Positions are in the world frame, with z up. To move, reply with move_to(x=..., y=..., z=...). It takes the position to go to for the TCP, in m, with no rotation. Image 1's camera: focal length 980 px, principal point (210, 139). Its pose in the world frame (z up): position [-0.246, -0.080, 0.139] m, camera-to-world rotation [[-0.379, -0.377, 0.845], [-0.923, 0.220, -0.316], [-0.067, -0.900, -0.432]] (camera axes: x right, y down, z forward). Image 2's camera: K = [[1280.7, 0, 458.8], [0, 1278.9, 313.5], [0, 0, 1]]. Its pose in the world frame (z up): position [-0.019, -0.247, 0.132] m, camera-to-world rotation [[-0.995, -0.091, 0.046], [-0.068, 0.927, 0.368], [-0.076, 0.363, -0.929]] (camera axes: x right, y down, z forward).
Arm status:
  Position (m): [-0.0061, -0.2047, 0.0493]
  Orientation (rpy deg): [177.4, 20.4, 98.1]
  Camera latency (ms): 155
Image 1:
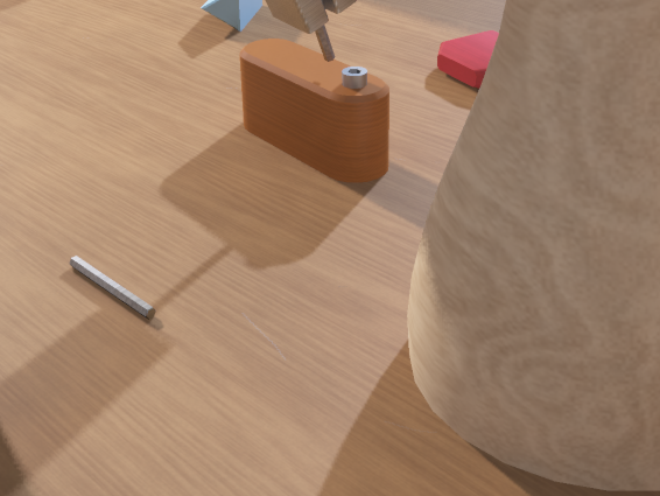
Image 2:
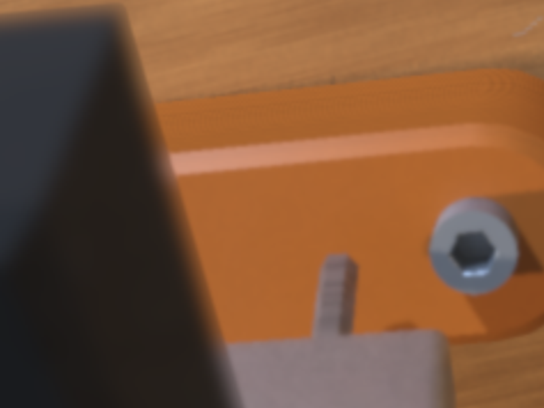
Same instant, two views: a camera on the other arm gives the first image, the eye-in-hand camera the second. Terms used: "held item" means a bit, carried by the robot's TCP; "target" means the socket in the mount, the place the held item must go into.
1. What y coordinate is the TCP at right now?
-0.2047 m
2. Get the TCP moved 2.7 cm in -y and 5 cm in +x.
move_to(x=0.0439, y=-0.2317, z=0.0493)
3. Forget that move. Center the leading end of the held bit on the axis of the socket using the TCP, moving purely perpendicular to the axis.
move_to(x=-0.0172, y=-0.2067, z=0.0493)
